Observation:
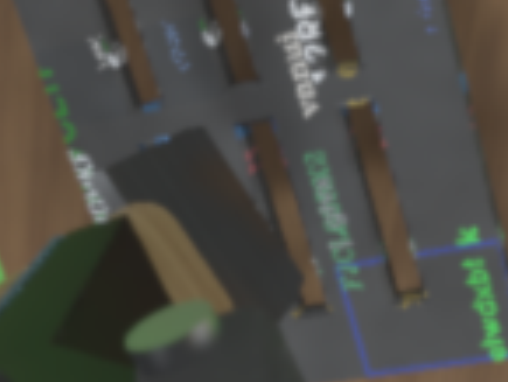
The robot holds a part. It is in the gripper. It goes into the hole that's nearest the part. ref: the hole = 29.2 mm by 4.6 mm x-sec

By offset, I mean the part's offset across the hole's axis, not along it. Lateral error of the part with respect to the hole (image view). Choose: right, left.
Left
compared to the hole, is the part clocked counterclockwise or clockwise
counterclockwise
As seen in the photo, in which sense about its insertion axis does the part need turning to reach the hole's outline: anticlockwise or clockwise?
clockwise
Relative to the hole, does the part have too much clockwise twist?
No.
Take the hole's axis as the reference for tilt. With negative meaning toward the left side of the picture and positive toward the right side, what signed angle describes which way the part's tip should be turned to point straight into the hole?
+6°
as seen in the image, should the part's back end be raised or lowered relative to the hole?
it should be lowered.
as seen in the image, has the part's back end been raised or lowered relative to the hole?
it's been raised.
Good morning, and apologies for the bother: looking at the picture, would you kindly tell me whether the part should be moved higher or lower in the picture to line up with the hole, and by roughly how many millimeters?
Lower, by 4 mm
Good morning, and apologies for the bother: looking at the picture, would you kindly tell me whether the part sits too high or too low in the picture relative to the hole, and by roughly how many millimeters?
Too high, by 4 mm
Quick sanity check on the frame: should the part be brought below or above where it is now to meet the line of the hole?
Below
